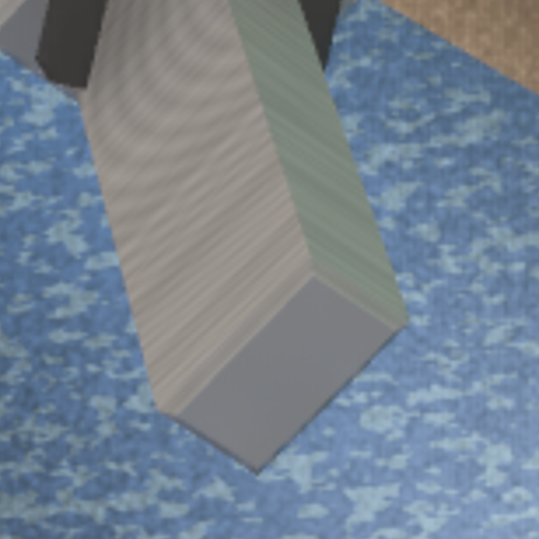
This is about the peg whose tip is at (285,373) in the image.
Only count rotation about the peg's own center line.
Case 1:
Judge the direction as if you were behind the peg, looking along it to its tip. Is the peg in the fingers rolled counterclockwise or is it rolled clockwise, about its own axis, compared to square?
Counterclockwise

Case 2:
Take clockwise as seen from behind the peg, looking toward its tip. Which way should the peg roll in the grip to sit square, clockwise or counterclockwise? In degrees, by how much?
Clockwise, 22°

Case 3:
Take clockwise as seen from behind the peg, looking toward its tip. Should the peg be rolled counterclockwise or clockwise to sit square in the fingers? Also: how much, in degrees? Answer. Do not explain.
Clockwise, 22°
